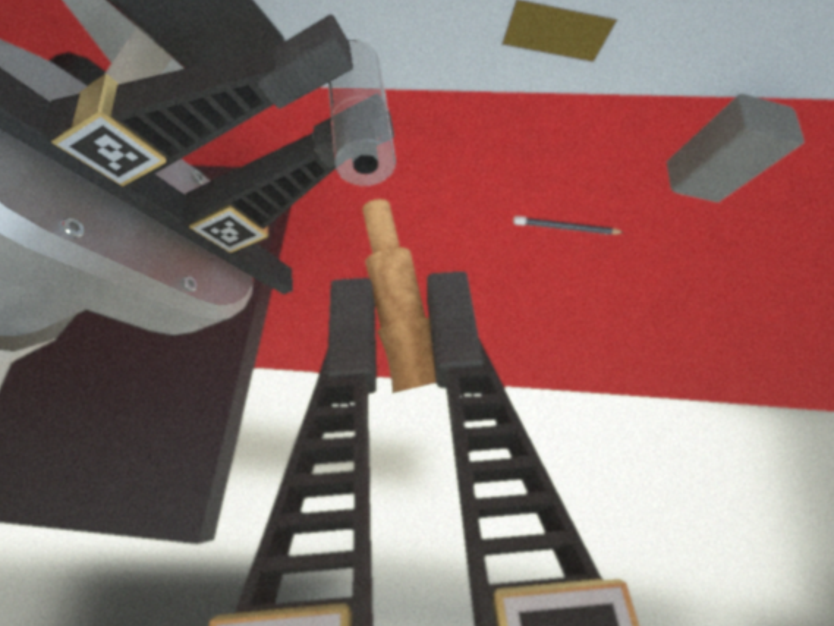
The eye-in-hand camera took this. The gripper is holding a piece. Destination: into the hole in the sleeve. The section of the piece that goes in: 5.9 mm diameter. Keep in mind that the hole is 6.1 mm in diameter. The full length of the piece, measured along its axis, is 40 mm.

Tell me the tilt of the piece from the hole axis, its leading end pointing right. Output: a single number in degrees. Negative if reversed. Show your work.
Leading end at (375, 206)
30 mm back along its center line: (407, 339)
If it were straight, that would be at (391, 331)
The difference has a component of 15.1 px right
At about 5.04 px/mm, that's 15.1 / 5.04 = 3.0 mm
Its back end leans asin(3.0 / 30) = 6° that way, so its leading end points left
=> -6

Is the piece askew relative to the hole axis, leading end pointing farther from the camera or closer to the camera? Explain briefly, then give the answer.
If it were straight, the piece would be seen about 50° from end-on
It's seen about 65° from end-on
Its back end leans 65 - 50 = 15° farther from the camera, so its leading end points closer to the camera
=> closer
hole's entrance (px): (365, 164)
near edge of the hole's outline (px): (364, 154)
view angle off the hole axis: 45°
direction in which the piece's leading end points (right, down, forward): [-0.23, -0.96, 0.15]
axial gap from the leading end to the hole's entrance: 11.6 mm
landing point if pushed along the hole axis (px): (370, 166)
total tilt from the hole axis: 16°
